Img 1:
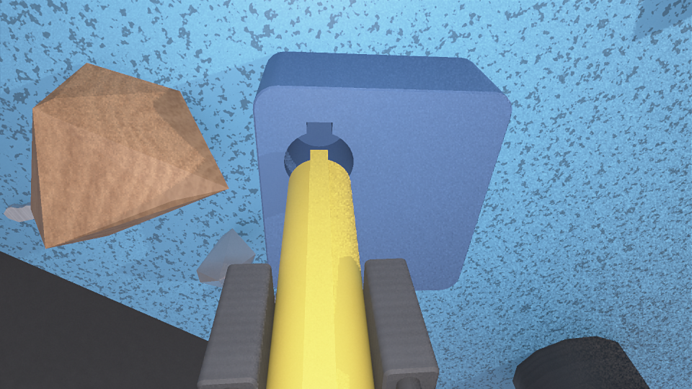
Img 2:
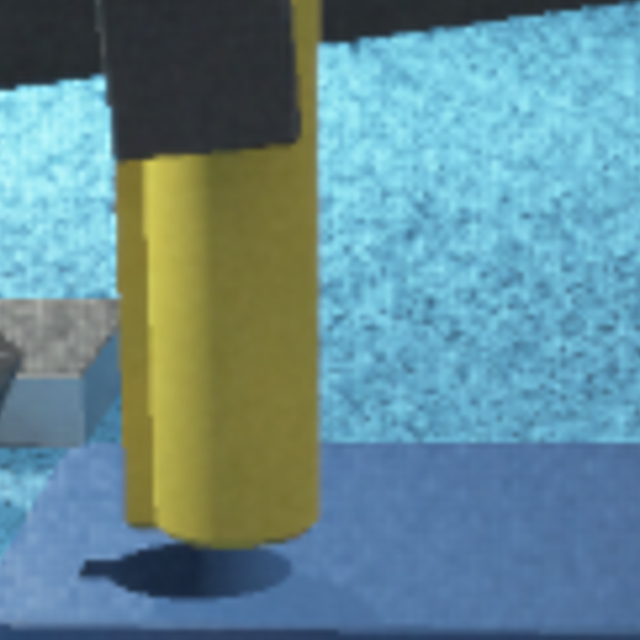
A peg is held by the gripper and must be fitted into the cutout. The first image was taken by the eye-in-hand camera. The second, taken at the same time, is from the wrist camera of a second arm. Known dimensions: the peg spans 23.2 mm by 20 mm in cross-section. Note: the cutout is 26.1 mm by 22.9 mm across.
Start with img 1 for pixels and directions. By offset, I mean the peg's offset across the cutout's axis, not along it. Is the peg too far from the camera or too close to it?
Too far from the camera, by 4.5 mm.

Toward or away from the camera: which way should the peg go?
Toward the camera
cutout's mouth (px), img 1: [319, 163]
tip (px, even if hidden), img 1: [319, 183]
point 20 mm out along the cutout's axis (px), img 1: [319, 199]
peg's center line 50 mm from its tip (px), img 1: [320, 310]
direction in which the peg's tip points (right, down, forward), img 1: [-0.06, -0.59, 0.81]
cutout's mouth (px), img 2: [200, 569]
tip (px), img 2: [236, 527]
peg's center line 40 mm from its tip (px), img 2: [231, 187]
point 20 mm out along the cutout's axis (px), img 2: [196, 407]
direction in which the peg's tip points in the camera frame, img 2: [0.03, 0.91, 0.41]
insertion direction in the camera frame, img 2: [0.03, 0.91, 0.41]
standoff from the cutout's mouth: 5.3 mm
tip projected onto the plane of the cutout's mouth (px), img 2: [237, 569]
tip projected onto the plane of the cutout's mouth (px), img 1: [319, 174]

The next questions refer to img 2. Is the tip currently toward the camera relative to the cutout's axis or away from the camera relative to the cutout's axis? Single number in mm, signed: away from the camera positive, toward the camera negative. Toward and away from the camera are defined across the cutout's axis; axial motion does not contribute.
-0.2
